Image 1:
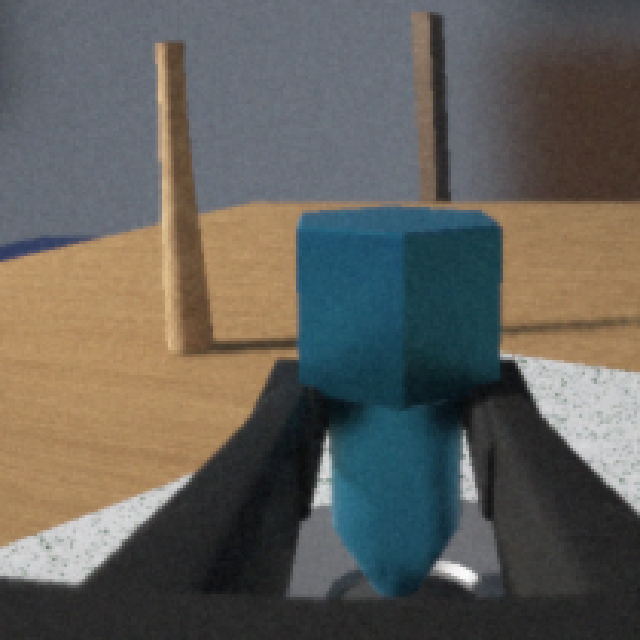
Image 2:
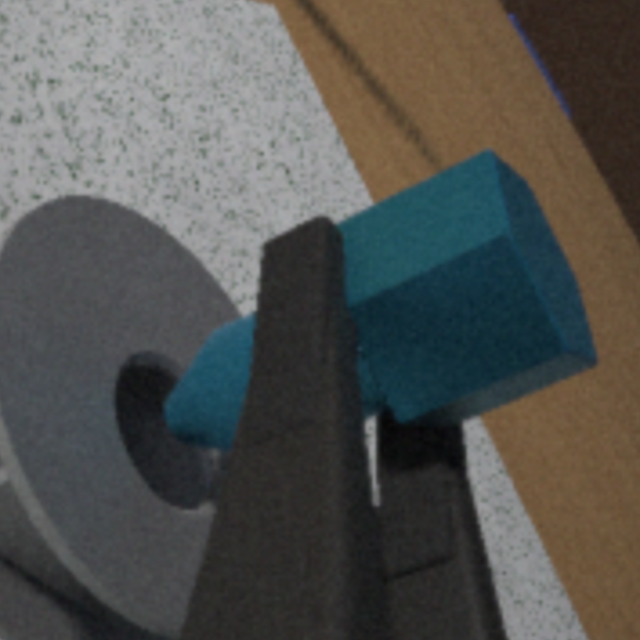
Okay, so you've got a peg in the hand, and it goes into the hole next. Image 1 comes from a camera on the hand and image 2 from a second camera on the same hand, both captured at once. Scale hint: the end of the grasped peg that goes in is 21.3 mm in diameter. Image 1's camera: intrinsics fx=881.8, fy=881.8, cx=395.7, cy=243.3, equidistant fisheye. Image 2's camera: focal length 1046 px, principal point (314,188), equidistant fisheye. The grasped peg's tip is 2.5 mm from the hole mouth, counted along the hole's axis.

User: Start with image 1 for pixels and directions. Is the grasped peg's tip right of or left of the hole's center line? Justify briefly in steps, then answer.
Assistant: Leading end at (396,585), hole at (406,597)
Gap along the axis ≈ 2.5 mm
Pushed straight in, it lands at (396,597)
Its miss has a component of 10.0 px left
Scale that way ≈ 5.84 px/mm
Offset = 10.0 / 5.84 = 1.7 mm
So: left
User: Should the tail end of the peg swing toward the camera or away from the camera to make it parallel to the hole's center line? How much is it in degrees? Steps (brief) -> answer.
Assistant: If it were straight, the peg would be seen about 59° from end-on
It's seen about 59° from end-on
Its tail end leans 59 - 59 = 0°
So: 0°
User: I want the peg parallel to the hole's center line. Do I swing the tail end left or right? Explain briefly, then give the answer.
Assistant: Leading end at (396,585)
50 mm back along its center line: (396,300)
If it were straight, that would be at (382,300)
The difference has a component of 14.0 px right
At about 6.53 px/mm, that's 14.0 / 6.53 = 2.1 mm
Its tail end leans asin(2.1 / 50) = 2° that way, so its leading end points left
So: left
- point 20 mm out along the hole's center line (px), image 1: (402,493)
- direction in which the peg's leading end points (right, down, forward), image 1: [0.00, 0.99, 0.15]
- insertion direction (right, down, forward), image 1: [0.04, 0.99, 0.15]
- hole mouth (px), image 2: (175,432)
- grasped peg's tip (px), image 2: (180,420)
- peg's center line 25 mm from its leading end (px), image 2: (314,363)
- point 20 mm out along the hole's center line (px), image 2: (275,385)
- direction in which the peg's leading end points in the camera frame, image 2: [-0.84, 0.43, 0.34]
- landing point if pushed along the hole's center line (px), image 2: (168,426)
